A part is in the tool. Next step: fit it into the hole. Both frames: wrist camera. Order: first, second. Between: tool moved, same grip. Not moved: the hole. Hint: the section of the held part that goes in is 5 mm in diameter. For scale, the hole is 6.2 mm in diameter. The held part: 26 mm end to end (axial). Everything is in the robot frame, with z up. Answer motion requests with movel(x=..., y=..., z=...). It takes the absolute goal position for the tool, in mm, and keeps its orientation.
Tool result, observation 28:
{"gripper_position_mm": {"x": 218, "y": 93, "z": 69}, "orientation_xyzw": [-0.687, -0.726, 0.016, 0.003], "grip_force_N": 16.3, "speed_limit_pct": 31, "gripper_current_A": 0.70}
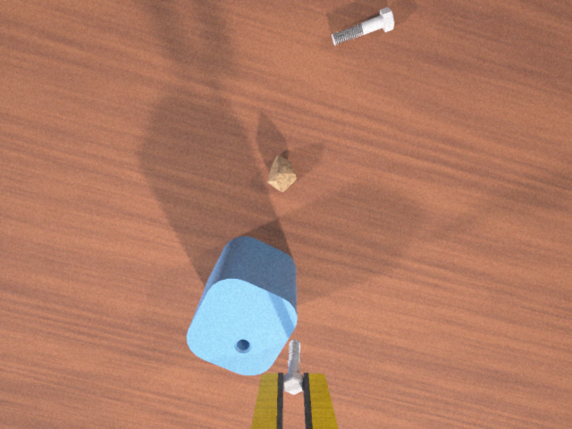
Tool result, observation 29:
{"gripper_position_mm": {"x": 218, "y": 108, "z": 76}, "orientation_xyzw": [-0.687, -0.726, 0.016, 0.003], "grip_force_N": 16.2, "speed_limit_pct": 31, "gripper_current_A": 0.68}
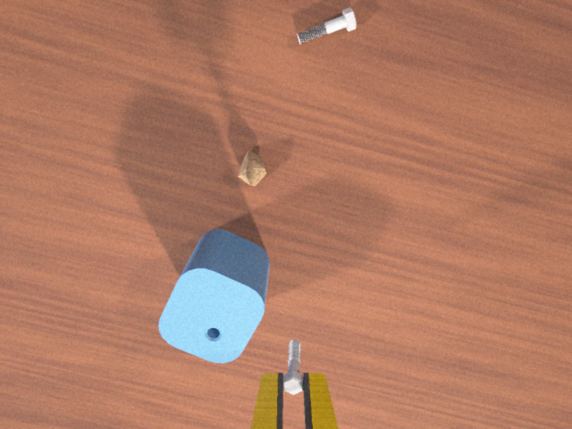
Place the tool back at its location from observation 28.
movel(x=218, y=93, z=69)

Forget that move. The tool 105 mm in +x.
movel(x=323, y=108, z=76)
